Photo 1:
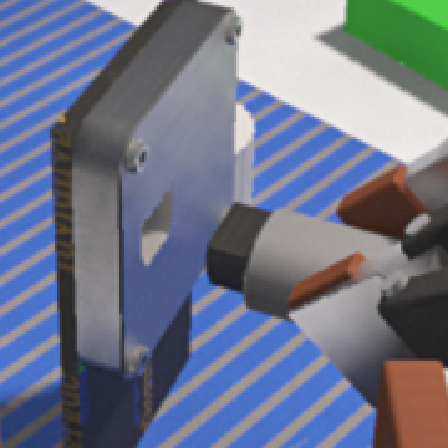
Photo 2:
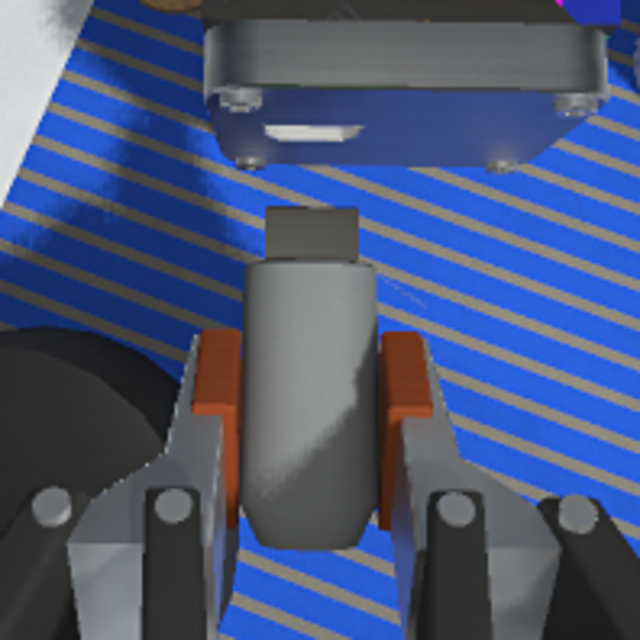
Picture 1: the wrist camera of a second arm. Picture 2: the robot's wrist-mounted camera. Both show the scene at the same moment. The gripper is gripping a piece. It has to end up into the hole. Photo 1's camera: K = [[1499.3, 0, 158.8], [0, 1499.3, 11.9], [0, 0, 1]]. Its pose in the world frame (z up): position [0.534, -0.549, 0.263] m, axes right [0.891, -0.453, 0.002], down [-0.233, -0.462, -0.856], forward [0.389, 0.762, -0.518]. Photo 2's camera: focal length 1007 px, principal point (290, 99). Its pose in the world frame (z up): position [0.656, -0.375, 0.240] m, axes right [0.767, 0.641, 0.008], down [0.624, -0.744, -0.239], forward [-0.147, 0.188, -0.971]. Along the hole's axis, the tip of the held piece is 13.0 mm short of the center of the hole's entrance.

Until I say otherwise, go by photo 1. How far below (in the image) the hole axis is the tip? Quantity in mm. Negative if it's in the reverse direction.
0
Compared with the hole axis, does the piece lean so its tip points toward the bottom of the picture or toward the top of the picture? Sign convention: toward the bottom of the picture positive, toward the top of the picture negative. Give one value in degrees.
0
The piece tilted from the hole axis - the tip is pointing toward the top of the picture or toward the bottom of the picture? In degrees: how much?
0 degrees
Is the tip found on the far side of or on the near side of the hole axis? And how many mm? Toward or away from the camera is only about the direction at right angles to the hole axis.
0 mm
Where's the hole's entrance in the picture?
(157, 227)
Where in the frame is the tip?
(219, 245)
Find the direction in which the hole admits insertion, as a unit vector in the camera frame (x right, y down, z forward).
[-0.91, -0.21, 0.35]
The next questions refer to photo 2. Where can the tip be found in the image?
(310, 211)
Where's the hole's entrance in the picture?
(311, 133)
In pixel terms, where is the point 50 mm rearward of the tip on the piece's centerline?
(308, 538)
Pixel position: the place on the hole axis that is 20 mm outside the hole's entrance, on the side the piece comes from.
(310, 253)
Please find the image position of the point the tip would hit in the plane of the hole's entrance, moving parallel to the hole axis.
(311, 133)
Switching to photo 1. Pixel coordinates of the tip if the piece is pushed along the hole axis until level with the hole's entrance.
(157, 227)
